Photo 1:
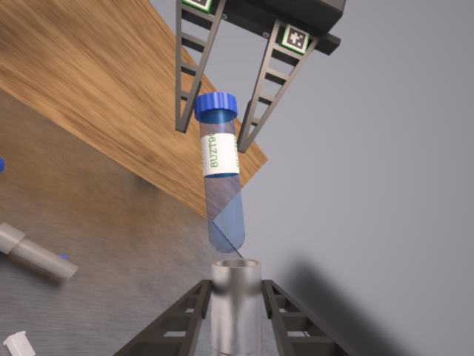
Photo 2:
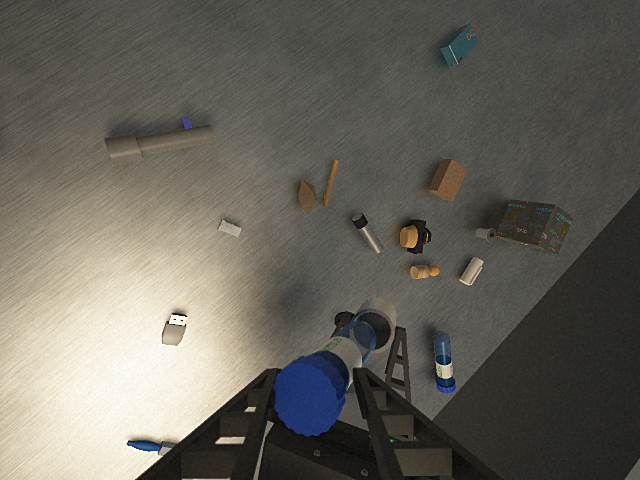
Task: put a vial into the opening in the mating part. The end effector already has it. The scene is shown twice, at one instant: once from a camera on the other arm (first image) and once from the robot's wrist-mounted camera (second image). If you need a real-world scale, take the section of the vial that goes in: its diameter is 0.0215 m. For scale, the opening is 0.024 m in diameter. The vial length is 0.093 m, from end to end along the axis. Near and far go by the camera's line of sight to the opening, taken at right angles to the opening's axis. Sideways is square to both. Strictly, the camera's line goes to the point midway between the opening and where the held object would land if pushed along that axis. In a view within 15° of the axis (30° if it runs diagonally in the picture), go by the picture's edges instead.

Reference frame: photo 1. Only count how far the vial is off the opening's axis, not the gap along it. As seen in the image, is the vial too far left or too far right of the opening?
Too far left

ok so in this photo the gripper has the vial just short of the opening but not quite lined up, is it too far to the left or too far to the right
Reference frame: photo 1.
too far to the left

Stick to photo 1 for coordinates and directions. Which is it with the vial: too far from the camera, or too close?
Too close to the camera, 2.0 mm.

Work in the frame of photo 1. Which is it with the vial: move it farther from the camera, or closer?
Move it farther from the camera, 2.0 mm.

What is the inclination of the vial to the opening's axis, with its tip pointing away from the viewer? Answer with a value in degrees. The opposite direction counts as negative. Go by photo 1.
1

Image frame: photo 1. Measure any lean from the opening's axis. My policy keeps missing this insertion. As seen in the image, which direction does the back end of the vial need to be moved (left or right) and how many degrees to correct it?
Right, 6 degrees
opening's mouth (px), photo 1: [236, 262]
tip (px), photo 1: [228, 252]
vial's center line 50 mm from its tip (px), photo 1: [220, 168]
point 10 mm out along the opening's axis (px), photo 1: [236, 244]
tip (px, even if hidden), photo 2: [362, 334]
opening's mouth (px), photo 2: [371, 331]
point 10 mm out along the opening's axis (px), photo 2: [369, 335]
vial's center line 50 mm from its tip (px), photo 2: [338, 361]
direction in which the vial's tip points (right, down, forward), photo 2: [0.35, 0.00, 0.94]
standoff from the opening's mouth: 5.7 mm
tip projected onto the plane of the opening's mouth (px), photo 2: [363, 332]
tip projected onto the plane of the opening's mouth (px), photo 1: [228, 263]

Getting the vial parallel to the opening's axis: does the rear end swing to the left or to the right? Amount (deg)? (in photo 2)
right, 5°

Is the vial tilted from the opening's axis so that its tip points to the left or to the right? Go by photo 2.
right

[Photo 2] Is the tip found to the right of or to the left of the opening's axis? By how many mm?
left, 4.3 mm

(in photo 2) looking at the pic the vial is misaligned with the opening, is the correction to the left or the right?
to the right
